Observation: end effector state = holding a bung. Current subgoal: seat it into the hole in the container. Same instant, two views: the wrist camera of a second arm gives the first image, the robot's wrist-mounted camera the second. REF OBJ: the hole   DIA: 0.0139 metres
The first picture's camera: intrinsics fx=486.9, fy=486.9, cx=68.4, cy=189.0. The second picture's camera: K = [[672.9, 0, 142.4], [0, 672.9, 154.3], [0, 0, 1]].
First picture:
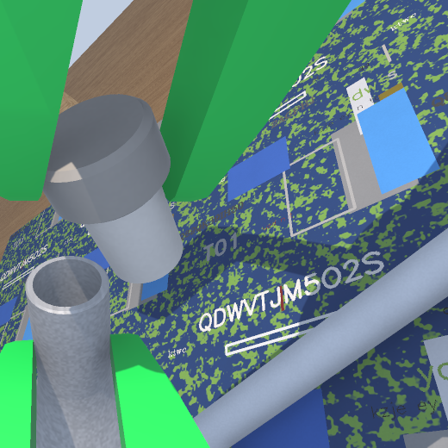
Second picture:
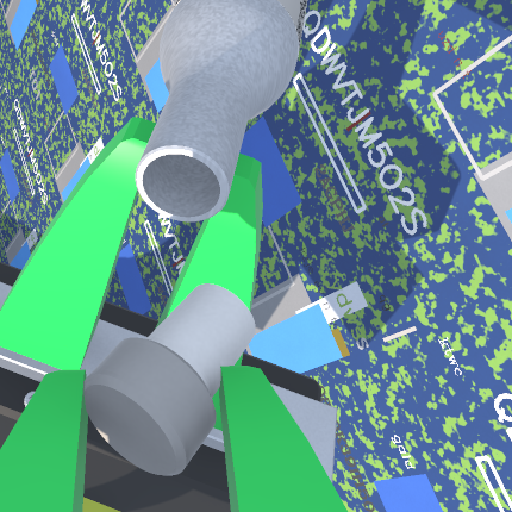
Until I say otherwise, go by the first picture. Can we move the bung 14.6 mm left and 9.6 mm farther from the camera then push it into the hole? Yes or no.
No. Tilt the bung's tail end 20 deg right and 7 deg farther from the camera, pivoting on its tip. Then make that move, and slide it straight in.
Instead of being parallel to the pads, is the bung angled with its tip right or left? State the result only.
Right
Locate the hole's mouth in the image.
[67, 281]
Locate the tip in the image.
[146, 253]
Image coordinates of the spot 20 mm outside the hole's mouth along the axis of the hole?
[59, 197]
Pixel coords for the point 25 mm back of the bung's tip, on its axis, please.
[88, 136]
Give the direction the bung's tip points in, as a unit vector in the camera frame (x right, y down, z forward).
[0.41, 0.71, 0.57]
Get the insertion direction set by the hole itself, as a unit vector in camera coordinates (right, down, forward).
[0.06, 0.85, 0.52]
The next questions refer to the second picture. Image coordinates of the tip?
[222, 313]
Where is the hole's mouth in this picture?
[180, 186]
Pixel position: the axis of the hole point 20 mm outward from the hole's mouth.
[153, 266]
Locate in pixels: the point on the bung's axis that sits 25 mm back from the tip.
[132, 424]
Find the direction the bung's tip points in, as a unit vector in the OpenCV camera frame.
[0.59, -0.48, 0.65]
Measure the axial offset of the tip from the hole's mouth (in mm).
14.6 mm
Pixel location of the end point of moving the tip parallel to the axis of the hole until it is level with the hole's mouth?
[235, 253]
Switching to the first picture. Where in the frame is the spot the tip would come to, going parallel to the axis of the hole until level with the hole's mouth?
[144, 315]
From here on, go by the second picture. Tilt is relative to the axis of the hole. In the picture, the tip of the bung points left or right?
right
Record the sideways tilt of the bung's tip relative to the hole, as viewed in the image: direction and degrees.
Right, 21°
